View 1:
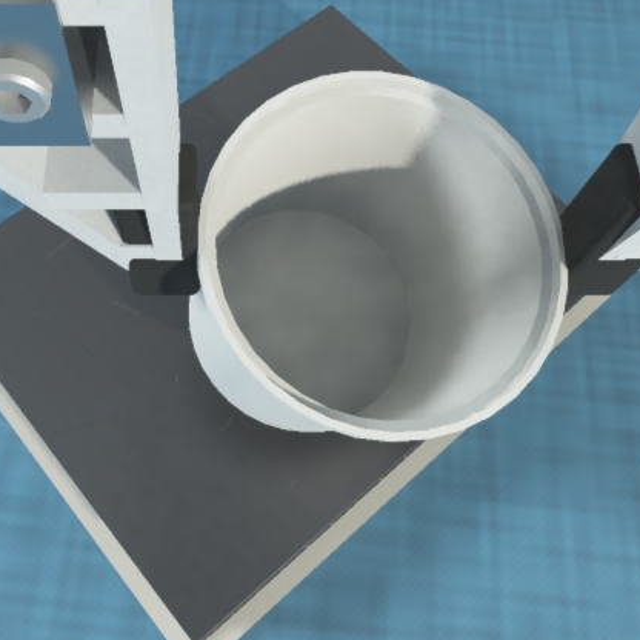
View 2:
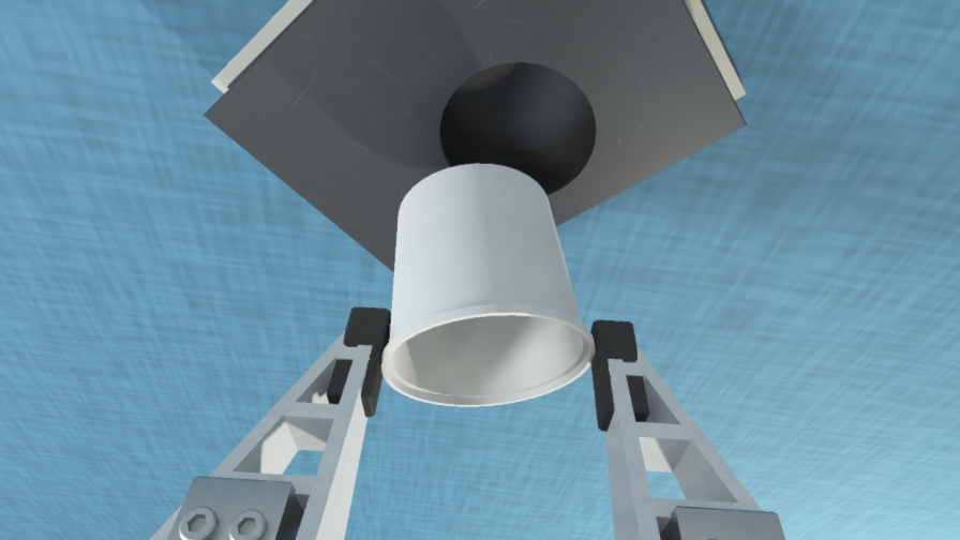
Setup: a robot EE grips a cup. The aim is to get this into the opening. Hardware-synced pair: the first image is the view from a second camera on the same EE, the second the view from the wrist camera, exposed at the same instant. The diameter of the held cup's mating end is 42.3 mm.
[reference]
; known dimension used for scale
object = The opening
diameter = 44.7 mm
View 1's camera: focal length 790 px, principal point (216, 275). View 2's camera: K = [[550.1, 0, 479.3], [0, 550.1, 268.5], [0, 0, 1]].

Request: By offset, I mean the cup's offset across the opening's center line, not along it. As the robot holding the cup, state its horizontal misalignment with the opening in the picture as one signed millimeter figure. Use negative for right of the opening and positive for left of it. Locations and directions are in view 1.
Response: +5.6 mm

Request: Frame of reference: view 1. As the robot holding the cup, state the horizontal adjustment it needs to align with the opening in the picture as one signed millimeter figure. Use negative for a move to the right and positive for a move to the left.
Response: -5.6 mm

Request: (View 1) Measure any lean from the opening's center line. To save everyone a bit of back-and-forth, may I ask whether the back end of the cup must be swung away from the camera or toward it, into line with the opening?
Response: Away

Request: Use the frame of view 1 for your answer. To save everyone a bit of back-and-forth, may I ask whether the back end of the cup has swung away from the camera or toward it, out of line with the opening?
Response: Toward

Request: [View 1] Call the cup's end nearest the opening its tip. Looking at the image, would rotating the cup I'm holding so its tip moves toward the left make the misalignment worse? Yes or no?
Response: Yes

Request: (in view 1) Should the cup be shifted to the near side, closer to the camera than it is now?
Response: No

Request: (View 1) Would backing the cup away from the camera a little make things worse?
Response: No

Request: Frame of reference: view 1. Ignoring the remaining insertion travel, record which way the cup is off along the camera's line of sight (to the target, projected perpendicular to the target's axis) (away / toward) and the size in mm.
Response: Toward, 17.4 mm
